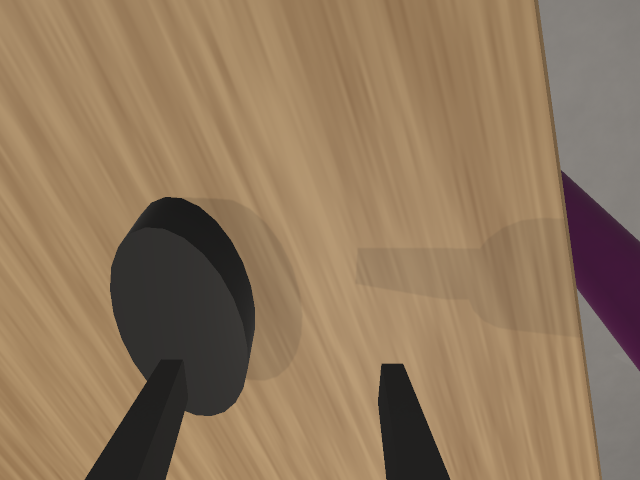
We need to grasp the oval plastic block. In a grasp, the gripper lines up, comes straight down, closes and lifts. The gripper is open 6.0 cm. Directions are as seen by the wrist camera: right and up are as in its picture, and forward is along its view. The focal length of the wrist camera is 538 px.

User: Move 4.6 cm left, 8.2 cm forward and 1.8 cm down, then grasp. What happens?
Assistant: It's held firmly, and lifts cleanly.

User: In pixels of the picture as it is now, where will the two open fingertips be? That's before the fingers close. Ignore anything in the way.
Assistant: [130, 371] and [259, 373]

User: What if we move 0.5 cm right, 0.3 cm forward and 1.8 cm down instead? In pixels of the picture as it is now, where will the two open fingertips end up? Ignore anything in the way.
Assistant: [204, 432] and [394, 435]

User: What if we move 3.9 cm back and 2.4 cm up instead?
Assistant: [144, 321] and [397, 326]
